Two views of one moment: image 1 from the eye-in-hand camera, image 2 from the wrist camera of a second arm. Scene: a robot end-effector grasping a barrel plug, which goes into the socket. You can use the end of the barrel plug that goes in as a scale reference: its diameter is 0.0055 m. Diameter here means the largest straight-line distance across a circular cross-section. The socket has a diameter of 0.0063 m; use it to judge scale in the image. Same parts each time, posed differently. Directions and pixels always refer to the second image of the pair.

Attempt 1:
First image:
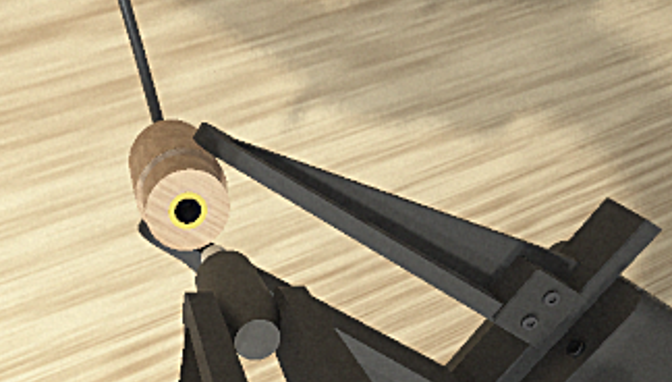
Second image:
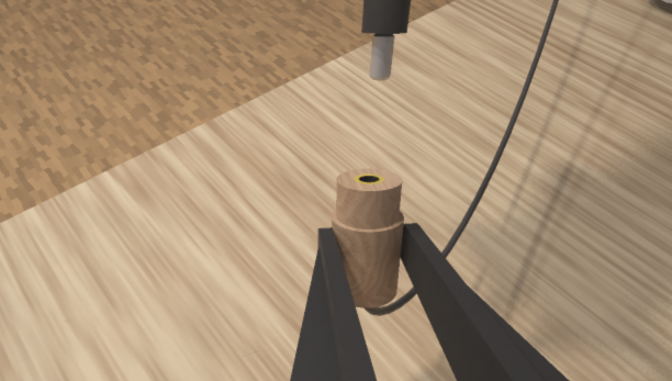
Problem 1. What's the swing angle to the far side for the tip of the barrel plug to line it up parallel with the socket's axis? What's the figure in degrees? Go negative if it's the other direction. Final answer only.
-0.6

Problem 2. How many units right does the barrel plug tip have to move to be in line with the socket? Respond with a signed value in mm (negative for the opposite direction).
-1

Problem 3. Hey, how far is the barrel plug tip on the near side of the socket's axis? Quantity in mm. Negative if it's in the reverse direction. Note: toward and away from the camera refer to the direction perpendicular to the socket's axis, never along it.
+1

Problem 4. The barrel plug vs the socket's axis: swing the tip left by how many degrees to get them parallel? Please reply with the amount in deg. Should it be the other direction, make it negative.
-2.6
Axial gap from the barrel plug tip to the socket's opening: 28 mm

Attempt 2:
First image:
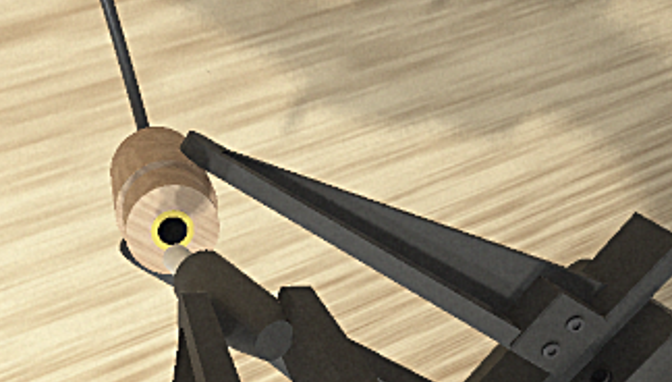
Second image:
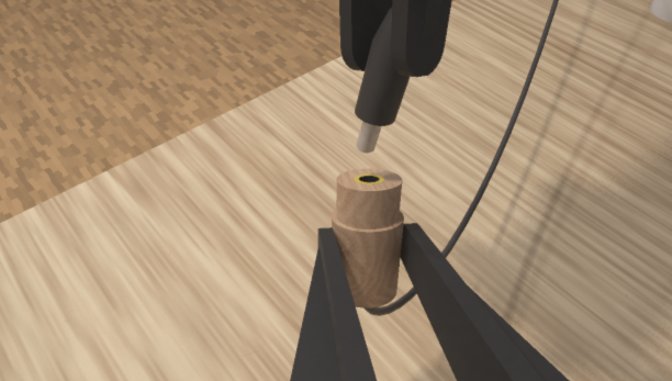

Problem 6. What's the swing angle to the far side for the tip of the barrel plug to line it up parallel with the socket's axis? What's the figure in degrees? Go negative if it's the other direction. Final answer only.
-16.4

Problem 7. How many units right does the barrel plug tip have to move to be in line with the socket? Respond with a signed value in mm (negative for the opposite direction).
+2

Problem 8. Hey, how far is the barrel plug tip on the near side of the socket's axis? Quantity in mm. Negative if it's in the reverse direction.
0

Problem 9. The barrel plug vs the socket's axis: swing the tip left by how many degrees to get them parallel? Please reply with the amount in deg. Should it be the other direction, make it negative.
-12.6
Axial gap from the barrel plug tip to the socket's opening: 9 mm

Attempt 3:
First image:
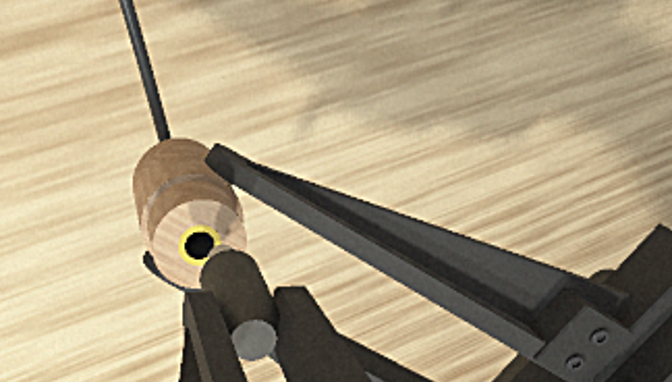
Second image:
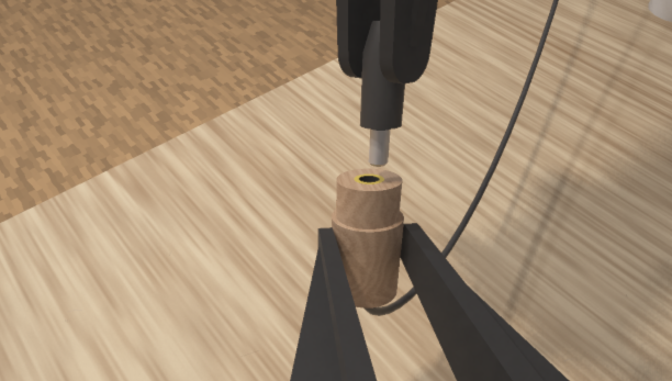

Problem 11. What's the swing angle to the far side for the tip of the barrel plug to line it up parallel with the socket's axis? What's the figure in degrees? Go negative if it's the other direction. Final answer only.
+2.0

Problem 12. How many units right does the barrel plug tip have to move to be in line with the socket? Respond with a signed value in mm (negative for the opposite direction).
-2

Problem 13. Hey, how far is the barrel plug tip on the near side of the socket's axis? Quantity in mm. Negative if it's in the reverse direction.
+3

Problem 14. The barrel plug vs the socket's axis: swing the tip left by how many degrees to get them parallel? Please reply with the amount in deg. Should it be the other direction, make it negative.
-0.4
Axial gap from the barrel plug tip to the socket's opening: 5 mm

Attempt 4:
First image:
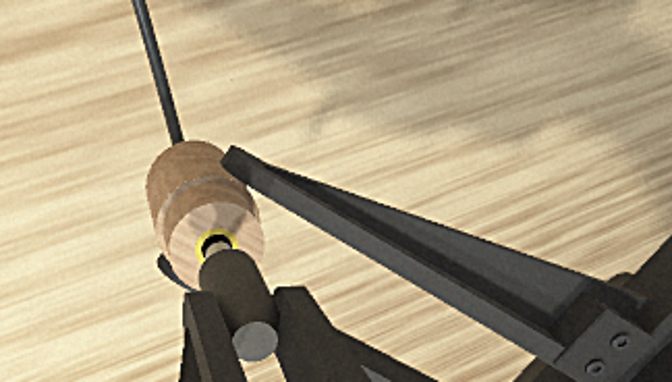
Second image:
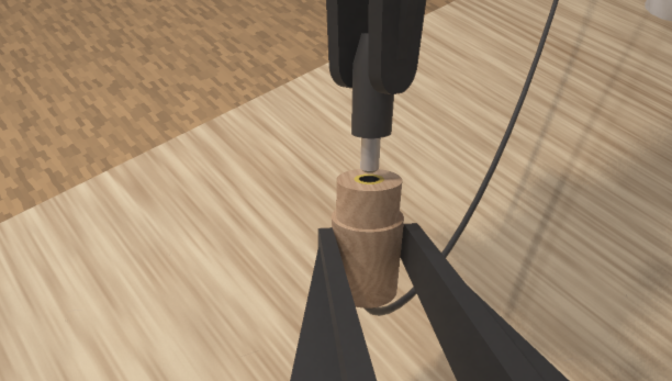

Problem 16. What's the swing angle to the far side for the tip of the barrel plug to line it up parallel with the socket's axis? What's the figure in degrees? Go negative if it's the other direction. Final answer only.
0.0

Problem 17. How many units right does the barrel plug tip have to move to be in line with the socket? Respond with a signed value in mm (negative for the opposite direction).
0

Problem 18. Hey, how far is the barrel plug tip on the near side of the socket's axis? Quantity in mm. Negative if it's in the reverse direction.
0

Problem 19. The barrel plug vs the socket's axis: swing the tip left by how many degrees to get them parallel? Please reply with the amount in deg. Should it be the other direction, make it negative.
0.0
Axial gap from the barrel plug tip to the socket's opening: 3 mm
